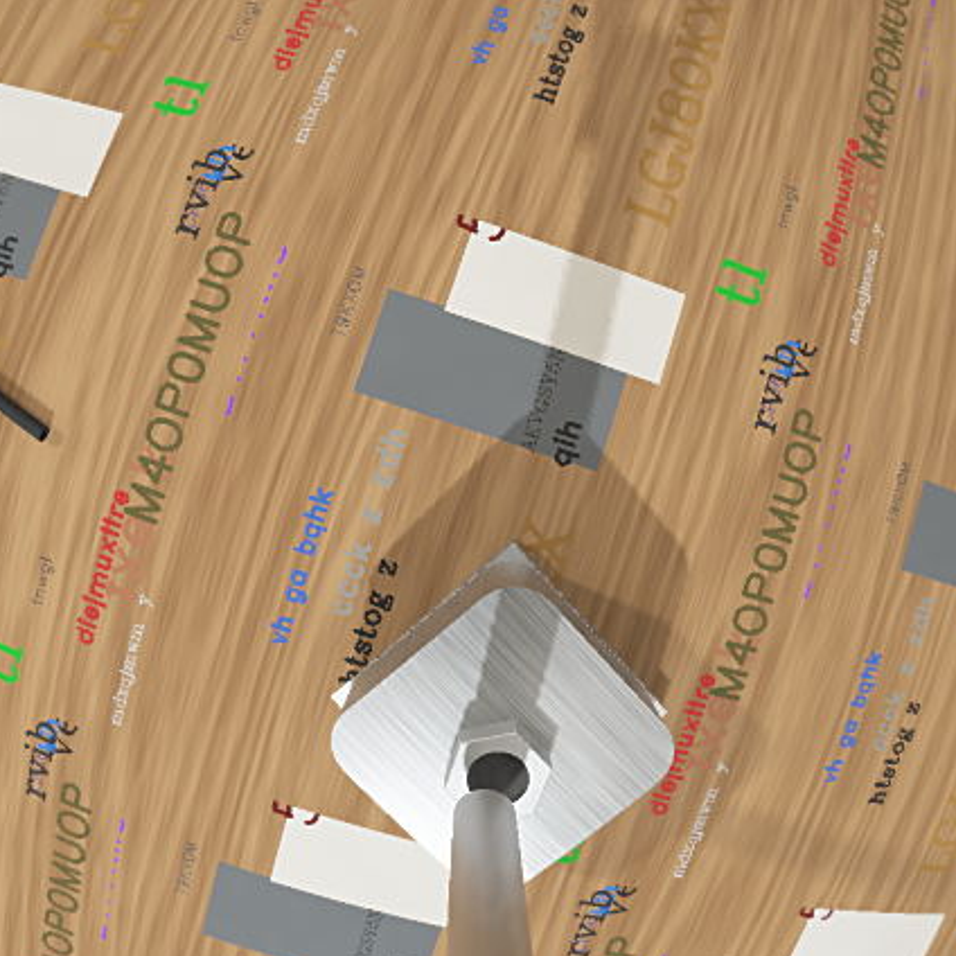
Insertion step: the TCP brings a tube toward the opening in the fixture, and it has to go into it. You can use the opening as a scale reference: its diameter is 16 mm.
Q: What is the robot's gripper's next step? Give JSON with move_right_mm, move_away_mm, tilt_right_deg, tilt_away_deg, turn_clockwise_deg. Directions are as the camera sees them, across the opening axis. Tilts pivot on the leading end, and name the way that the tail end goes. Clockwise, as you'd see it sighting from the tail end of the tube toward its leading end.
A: {"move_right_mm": 3.8, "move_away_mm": -5.1, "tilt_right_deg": 0, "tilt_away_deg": 3, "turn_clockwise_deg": 0}
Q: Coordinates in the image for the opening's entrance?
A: (498, 779)
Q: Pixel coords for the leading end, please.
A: (484, 817)
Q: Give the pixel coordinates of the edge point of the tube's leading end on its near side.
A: (483, 789)
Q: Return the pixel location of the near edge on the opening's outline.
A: (497, 751)
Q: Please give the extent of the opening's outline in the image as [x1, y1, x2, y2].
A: [466, 751, 529, 806]
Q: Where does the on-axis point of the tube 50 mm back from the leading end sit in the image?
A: (488, 930)
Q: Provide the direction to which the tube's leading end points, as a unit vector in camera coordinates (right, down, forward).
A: [-0.06, 0.03, 1.00]
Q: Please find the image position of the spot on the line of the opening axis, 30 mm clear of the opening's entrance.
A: (502, 839)
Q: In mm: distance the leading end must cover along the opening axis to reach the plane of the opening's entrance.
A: 10 mm
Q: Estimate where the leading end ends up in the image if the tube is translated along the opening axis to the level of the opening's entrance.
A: (484, 797)
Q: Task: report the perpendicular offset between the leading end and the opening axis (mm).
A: 6 mm
